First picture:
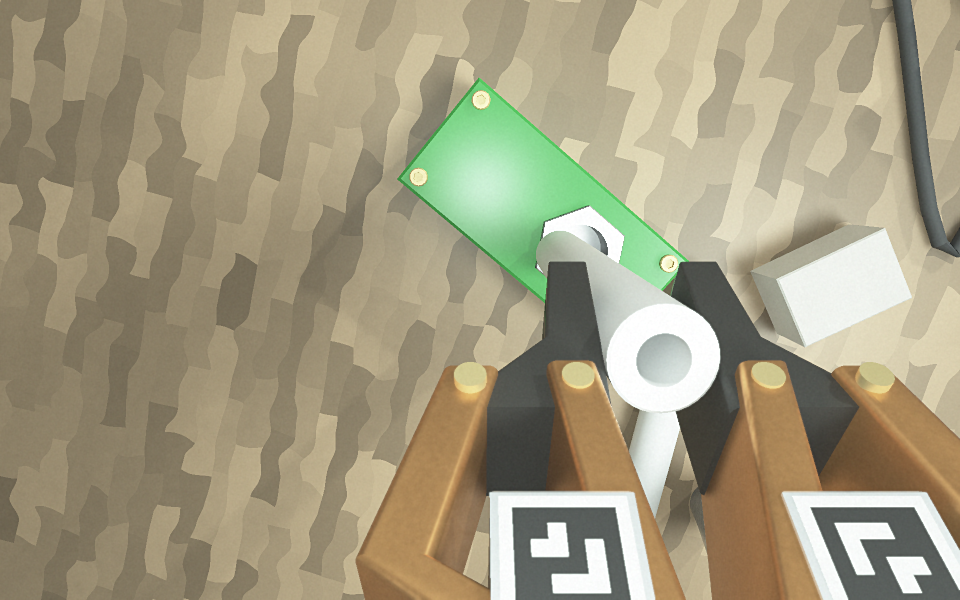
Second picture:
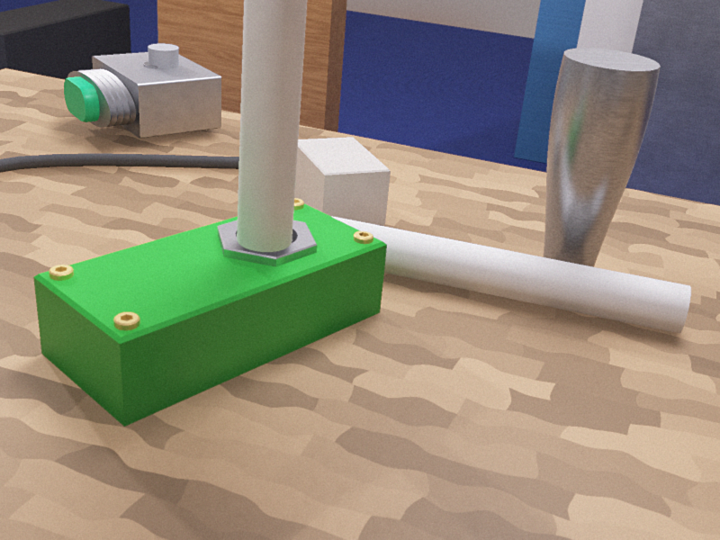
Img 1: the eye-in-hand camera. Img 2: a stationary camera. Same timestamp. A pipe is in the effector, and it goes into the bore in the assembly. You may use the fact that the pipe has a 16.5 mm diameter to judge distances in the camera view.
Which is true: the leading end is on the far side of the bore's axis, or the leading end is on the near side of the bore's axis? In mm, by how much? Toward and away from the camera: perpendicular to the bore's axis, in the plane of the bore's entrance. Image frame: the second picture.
near side, 7 mm
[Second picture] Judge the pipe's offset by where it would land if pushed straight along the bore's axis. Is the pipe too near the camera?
Yes
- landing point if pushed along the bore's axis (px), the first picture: [559, 253]
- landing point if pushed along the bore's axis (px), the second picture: [264, 244]
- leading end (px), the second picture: [264, 239]
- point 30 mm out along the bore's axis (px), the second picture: [269, 141]
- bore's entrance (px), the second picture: [266, 234]
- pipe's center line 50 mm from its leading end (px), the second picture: [272, 75]
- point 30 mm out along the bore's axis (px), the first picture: [595, 261]
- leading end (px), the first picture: [559, 254]
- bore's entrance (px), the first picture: [580, 252]
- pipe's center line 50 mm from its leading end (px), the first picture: [580, 275]
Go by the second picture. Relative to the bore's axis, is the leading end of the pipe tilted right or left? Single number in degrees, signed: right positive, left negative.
-0.8
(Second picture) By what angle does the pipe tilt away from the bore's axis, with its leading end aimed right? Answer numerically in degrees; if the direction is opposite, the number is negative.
-0.8
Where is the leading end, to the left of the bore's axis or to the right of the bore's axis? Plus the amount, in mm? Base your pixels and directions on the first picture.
left, 7 mm
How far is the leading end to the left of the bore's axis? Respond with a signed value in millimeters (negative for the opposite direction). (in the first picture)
7
